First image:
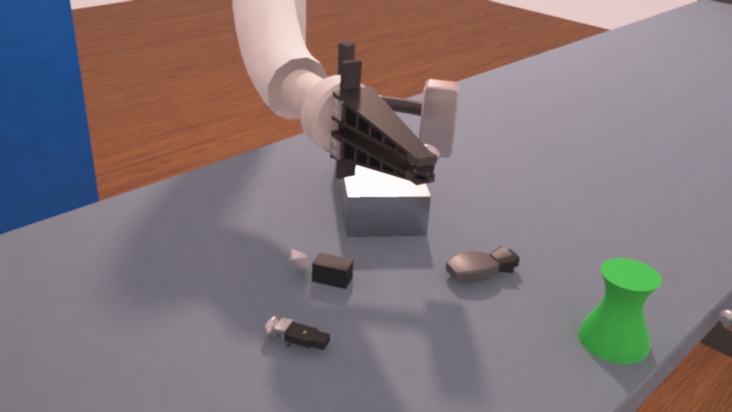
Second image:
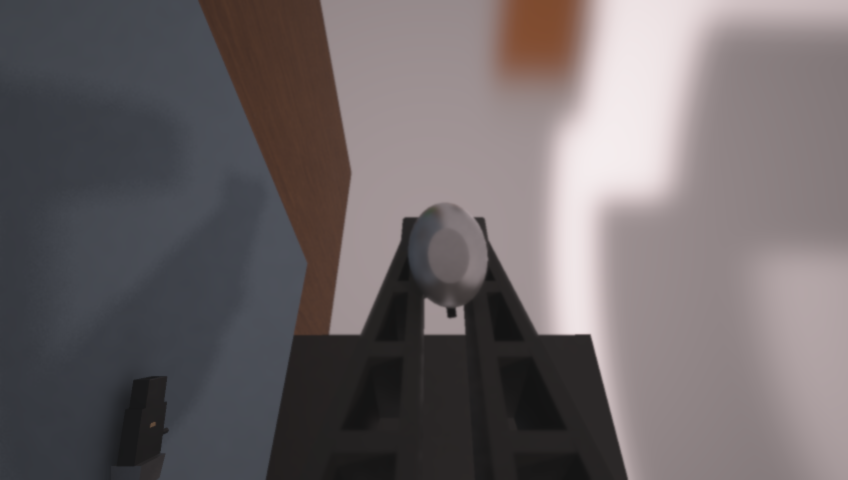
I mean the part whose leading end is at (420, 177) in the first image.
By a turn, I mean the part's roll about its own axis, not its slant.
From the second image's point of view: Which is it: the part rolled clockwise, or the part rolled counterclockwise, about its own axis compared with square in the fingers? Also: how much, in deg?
Counterclockwise, 6.9°
